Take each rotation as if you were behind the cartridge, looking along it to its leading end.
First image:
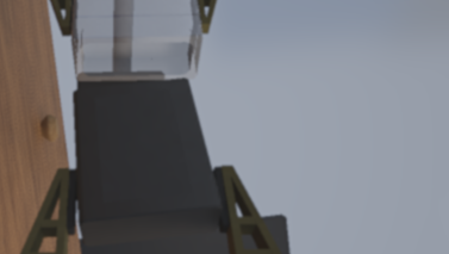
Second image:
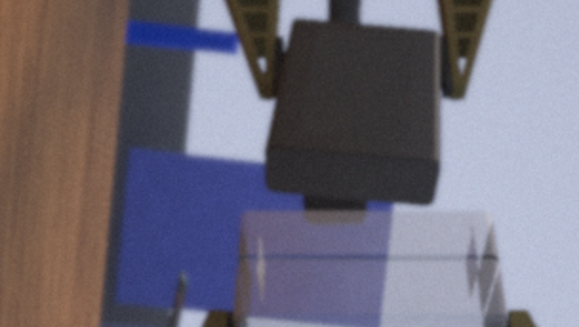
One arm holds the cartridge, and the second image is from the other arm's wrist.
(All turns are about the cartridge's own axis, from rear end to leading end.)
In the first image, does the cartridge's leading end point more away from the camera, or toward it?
away
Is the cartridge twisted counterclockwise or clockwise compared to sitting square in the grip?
counterclockwise
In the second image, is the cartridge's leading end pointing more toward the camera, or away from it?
toward
